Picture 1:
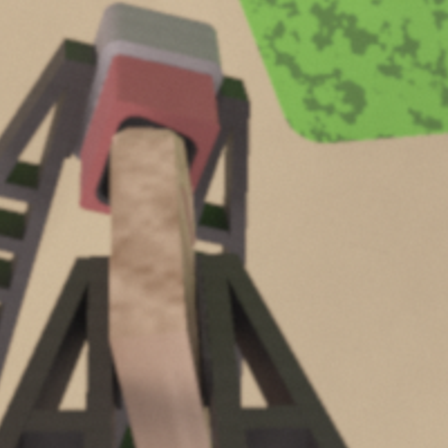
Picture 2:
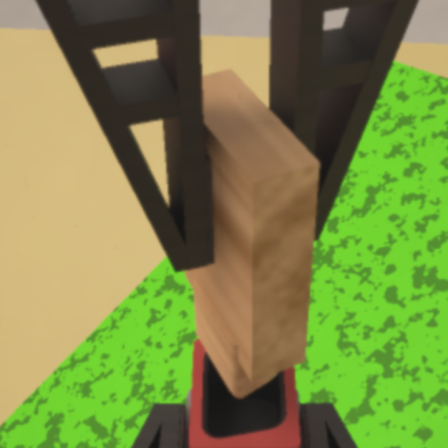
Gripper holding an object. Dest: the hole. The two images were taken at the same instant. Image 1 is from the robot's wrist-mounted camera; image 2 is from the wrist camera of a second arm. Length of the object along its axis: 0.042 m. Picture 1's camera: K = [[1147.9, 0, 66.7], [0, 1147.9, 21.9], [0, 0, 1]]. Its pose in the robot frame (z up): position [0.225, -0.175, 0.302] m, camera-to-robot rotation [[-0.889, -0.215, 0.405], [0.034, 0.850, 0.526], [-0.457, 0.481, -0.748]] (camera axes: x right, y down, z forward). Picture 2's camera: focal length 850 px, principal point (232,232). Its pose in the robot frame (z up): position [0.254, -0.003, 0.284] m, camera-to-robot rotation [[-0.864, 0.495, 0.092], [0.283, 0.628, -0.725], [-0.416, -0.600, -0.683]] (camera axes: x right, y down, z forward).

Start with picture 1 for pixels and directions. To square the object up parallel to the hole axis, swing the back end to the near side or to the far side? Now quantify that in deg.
0°
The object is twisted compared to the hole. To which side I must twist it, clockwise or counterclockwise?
Clockwise
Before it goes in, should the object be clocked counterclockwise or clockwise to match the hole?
clockwise
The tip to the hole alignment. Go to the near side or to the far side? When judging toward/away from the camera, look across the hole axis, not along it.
Far side
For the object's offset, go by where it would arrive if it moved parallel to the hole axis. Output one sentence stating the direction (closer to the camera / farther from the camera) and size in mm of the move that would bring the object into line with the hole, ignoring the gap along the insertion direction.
Move it 3.1 mm farther from the camera.
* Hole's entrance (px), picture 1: (147,167)
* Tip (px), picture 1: (152,155)
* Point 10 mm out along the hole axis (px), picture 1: (149,216)
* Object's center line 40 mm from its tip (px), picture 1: (163,393)
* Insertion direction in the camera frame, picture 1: [0.03, -0.53, 0.85]
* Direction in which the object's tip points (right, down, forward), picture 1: [0.04, -0.53, 0.85]
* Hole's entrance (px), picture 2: (243,389)
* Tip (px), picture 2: (242,366)
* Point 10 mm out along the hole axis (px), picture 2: (243,342)
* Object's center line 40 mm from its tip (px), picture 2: (241,133)
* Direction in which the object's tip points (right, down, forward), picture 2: [0.01, 0.75, 0.66]
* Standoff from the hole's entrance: 1.3 mm
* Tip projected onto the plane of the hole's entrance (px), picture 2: (242,372)
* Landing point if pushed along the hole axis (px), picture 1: (152,149)
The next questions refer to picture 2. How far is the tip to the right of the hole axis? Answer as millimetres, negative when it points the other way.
-0.2
